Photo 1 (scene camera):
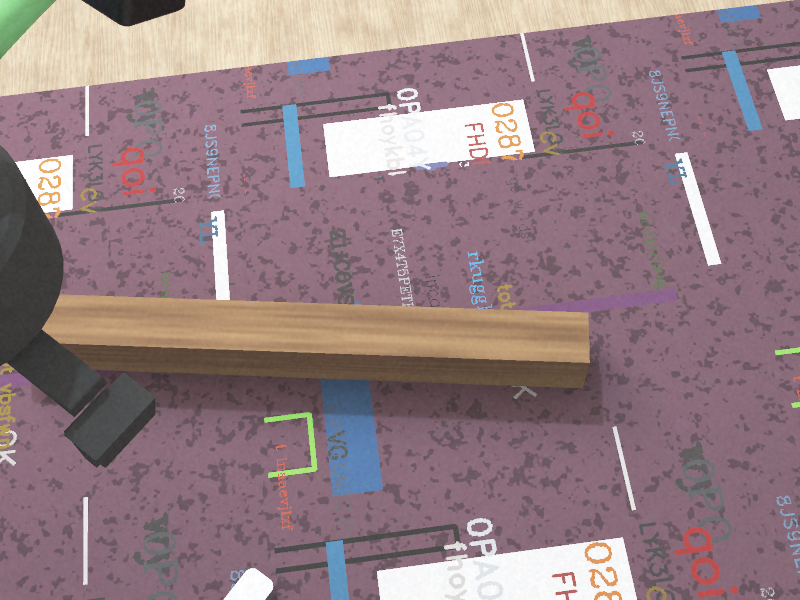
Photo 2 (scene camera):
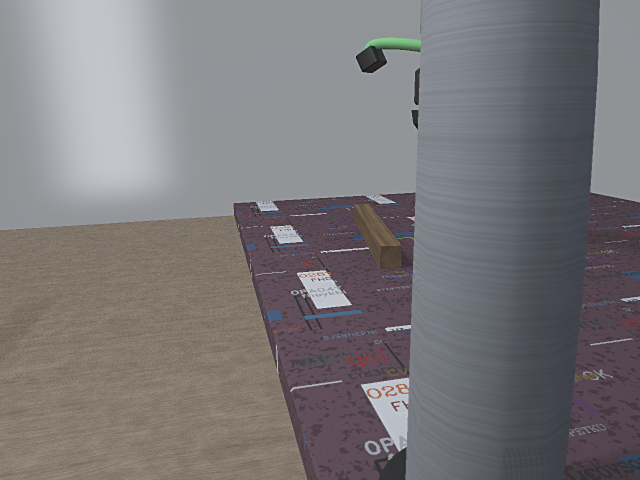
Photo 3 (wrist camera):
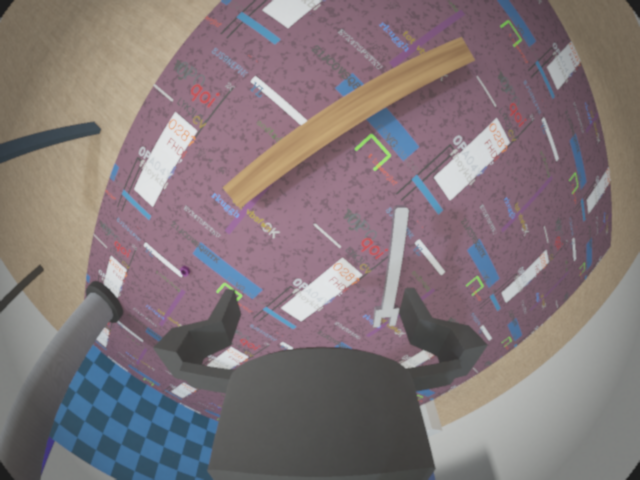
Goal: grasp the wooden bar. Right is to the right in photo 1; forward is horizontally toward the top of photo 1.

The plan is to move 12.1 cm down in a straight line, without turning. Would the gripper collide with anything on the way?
No.
